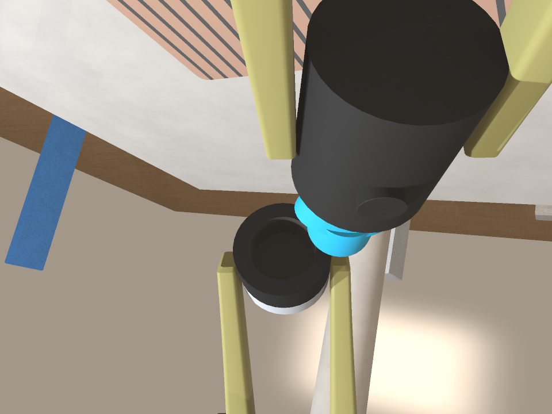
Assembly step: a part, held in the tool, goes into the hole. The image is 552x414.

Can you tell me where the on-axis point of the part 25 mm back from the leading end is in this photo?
(352, 190)

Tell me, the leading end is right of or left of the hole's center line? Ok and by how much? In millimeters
18 mm right

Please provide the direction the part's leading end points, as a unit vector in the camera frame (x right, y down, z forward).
[-0.03, 0.45, 0.89]

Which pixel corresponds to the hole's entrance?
(282, 247)

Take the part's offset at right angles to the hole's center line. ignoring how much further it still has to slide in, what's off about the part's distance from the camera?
it's too far

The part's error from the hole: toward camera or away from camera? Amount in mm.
Away from camera, 5 mm.

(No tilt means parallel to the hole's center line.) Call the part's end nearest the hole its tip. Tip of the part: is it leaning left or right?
Left.

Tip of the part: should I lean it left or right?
Right.

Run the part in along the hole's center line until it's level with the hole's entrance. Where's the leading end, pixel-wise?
(337, 234)

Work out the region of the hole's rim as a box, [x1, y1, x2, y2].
[248, 217, 315, 279]

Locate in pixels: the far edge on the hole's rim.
(283, 216)

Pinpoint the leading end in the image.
(338, 228)

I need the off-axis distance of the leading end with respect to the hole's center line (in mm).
19
